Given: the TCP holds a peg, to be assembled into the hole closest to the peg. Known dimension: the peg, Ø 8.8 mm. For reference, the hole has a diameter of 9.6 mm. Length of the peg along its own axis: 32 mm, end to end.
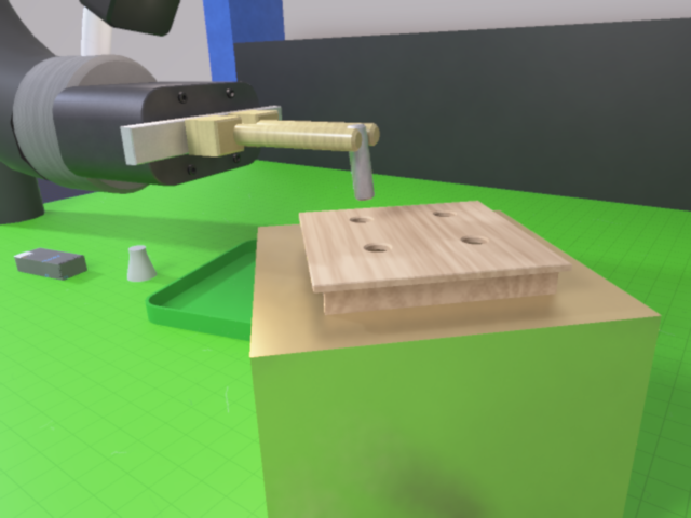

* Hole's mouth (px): [361, 219]
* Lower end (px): [365, 198]
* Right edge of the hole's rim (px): [372, 219]
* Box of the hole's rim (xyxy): [350, 216, 372, 222]
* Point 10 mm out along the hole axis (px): [360, 197]
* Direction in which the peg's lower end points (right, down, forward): [0.13, 0.94, 0.33]
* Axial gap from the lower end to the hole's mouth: 8.8 mm
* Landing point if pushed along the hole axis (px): [365, 217]
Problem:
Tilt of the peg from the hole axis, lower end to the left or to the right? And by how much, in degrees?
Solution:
6 degrees right
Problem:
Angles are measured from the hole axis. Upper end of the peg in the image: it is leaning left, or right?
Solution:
left
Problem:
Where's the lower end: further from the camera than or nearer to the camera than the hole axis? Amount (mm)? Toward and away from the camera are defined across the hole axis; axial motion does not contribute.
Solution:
2.2 mm further
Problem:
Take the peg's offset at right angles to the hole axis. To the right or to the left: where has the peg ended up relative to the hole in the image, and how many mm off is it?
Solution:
To the right, 1.9 mm
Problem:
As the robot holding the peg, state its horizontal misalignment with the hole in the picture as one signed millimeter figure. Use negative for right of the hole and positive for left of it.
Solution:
-1.9 mm
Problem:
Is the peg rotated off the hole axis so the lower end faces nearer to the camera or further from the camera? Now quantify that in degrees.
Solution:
1 degree nearer
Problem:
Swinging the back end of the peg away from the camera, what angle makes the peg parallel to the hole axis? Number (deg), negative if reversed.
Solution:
-1
